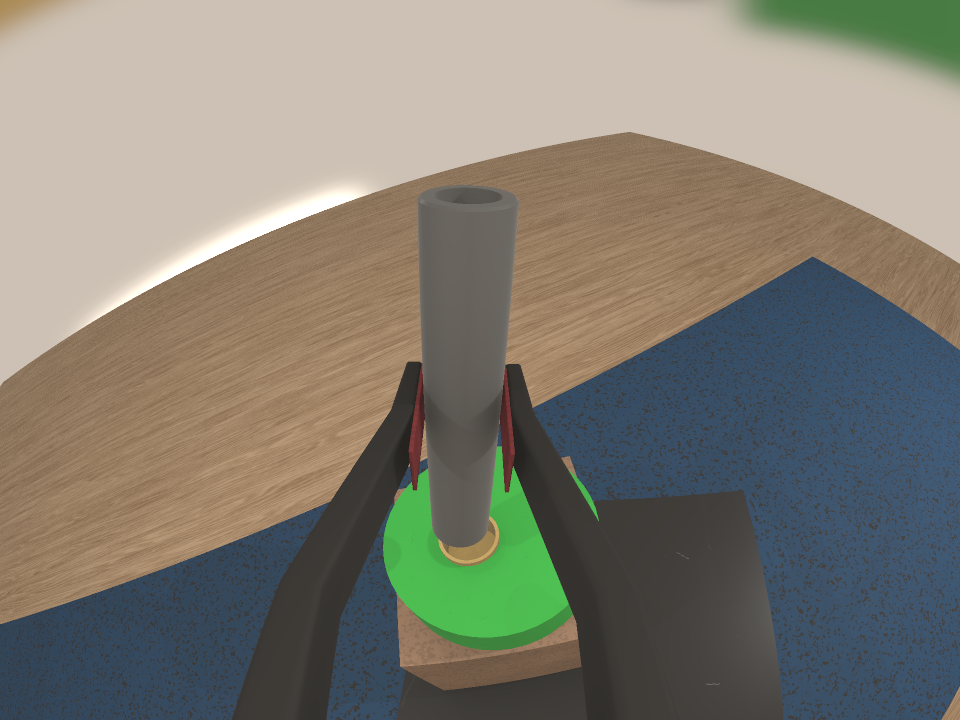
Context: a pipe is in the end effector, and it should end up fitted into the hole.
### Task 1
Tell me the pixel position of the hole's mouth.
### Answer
[468, 535]

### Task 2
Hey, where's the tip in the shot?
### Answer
[460, 523]

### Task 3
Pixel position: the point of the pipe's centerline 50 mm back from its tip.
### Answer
[461, 449]

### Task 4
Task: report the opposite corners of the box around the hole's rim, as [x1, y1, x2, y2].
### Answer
[441, 512, 495, 560]

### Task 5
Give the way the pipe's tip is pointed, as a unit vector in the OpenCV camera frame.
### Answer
[-0.03, 0.80, 0.59]

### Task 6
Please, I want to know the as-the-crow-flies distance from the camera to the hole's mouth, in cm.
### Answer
21.9 cm

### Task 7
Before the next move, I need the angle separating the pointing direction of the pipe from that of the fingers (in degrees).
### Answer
90 degrees

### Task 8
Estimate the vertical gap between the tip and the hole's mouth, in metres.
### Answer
0.022 m

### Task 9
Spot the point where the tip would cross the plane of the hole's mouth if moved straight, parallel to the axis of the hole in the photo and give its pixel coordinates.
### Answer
[468, 544]

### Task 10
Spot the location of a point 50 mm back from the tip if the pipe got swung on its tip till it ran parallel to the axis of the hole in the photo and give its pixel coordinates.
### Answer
[435, 457]

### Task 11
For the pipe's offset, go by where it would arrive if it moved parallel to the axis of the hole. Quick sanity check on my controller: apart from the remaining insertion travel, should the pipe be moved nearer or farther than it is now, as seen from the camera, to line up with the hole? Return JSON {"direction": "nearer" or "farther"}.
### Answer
{"direction": "farther"}

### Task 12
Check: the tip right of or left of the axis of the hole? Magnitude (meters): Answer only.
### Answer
left, 0.002 m

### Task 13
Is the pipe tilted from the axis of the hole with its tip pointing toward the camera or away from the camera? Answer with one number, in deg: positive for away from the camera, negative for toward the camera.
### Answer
-1

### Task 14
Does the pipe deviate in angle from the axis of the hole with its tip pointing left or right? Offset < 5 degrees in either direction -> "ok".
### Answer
left

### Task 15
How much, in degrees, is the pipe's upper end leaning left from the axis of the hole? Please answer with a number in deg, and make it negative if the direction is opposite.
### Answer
-11

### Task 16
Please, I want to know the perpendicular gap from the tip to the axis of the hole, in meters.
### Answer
0.005 m
